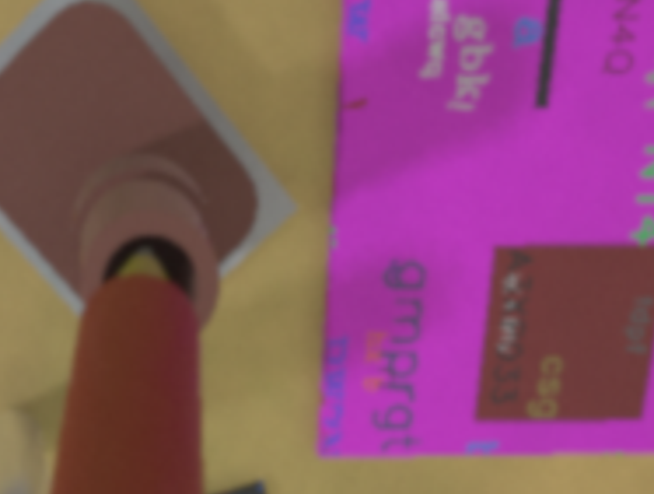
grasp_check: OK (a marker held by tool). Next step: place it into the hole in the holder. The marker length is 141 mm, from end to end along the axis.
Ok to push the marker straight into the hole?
Not yet. Swing the marker's rear end 3.1 deg right and 7.4 deg up in the image, pivoting on its leading end. Move the marker 0.2 cm right and 1.0 cm down in the image. Then push it straight in.
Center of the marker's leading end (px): (144, 253)
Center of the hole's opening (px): (150, 284)
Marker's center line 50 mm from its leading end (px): (135, 384)
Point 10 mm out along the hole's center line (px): (152, 297)
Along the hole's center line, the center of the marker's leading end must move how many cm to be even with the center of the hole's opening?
Unclear when looking along the axis: probably 1.6 to 4.1 cm. A look from the side would settle it.
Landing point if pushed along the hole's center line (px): (140, 226)
